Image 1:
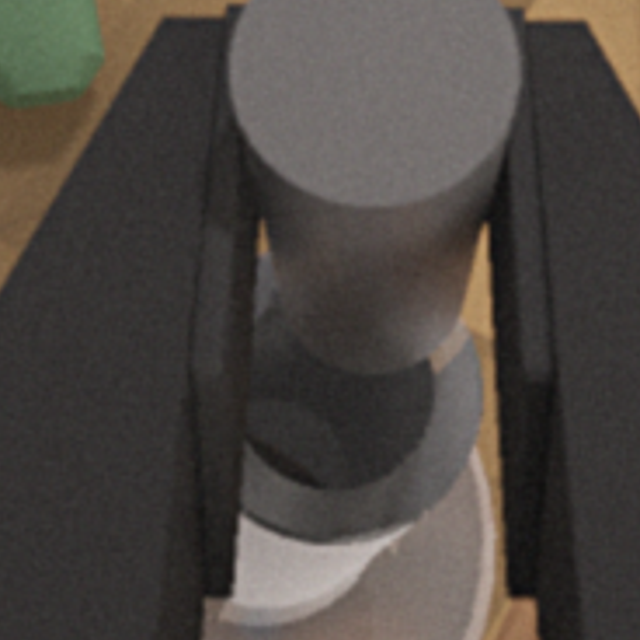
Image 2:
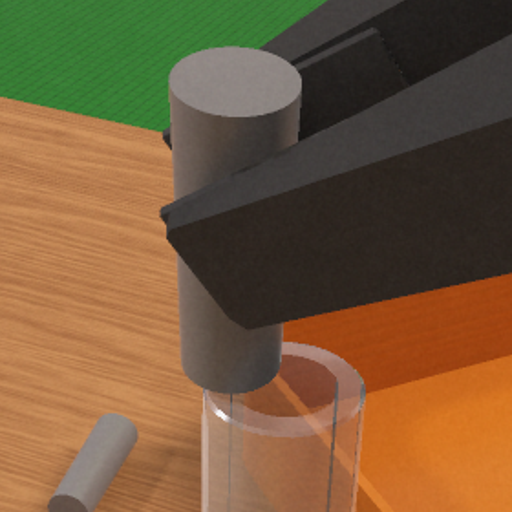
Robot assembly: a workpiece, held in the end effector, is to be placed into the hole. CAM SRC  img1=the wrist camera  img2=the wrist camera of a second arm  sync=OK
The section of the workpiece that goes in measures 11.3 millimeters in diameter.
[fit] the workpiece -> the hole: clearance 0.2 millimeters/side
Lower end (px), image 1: x=373, y=280
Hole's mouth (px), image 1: x=333, y=386
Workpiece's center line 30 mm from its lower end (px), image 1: x=374, y=102
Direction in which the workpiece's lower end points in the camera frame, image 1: [-0.04, 0.35, 0.94]
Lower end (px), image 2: x=231, y=359
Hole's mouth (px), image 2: x=284, y=384
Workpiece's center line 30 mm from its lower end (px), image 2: x=235, y=121
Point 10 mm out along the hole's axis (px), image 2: x=288, y=305
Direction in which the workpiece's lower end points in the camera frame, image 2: [-0.08, 0.74, 0.67]
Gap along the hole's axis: 2.0 mm
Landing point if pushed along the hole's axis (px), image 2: x=230, y=374
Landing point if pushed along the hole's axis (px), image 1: x=367, y=288

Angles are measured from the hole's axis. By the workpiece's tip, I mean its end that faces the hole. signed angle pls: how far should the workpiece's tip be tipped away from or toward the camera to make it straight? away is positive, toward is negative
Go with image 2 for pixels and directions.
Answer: -9°

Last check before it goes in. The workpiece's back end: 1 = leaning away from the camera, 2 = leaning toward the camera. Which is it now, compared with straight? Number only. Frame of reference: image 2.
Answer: 2

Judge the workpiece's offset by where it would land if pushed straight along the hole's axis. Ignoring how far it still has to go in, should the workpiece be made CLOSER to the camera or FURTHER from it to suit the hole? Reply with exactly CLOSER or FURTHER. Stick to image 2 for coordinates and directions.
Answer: CLOSER

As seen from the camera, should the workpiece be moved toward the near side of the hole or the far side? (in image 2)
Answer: near

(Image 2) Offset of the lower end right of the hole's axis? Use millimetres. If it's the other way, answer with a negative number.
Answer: -5.8

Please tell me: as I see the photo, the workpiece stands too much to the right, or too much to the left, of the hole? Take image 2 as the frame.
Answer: Too much to the left

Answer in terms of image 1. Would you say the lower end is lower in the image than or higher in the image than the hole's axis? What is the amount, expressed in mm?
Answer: Higher, 5.7 mm

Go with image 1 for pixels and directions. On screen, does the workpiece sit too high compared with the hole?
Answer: Yes
